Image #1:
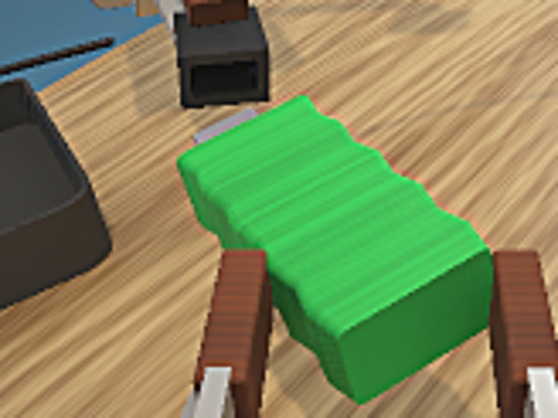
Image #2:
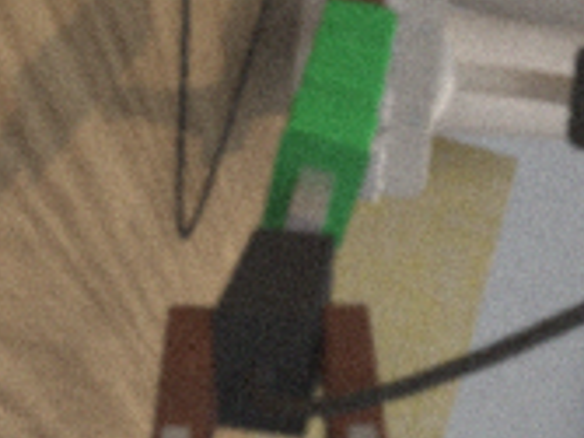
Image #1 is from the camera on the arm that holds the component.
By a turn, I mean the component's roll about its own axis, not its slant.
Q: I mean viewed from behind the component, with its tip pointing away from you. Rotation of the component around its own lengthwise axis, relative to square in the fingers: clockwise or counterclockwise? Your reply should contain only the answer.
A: counterclockwise
